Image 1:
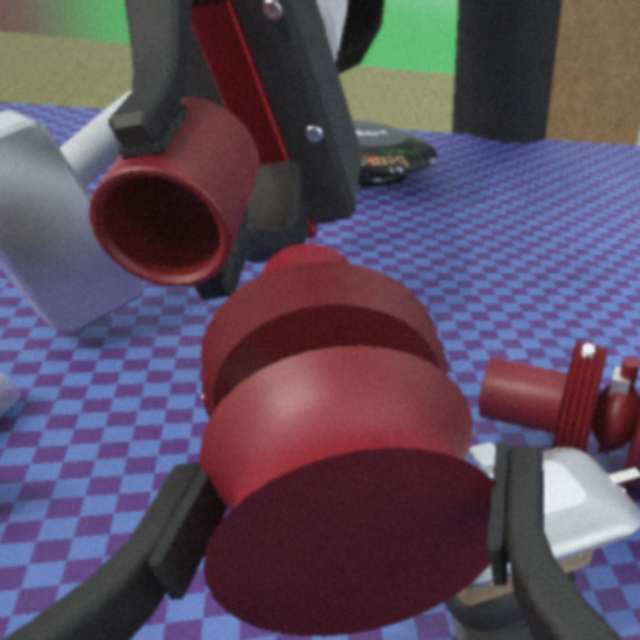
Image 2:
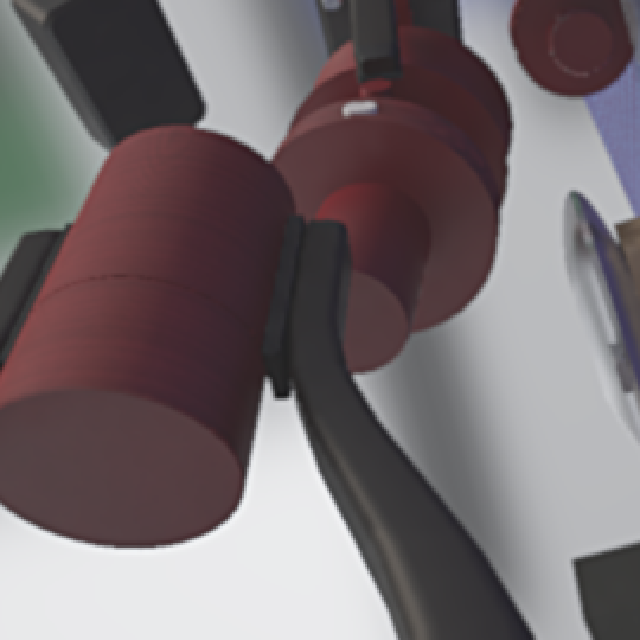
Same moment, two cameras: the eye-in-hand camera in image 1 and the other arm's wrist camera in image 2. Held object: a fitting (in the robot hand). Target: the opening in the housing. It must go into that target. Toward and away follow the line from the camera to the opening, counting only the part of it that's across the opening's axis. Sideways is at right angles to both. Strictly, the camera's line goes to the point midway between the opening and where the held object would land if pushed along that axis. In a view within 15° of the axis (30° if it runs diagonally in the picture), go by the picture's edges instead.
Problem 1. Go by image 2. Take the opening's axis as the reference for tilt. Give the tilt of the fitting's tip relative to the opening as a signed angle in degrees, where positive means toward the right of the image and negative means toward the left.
-9°
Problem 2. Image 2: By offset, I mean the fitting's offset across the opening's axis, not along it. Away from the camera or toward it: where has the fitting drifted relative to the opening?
Away from it
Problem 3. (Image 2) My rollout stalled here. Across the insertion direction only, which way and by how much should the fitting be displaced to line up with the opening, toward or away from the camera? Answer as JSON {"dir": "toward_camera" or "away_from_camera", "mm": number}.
{"dir": "toward_camera", "mm": 18.3}
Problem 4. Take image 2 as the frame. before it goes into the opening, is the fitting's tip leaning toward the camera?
yes
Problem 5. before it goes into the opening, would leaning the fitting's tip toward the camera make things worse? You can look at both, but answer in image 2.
yes
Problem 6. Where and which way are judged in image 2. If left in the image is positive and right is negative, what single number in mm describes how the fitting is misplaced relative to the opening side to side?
-22.3 mm
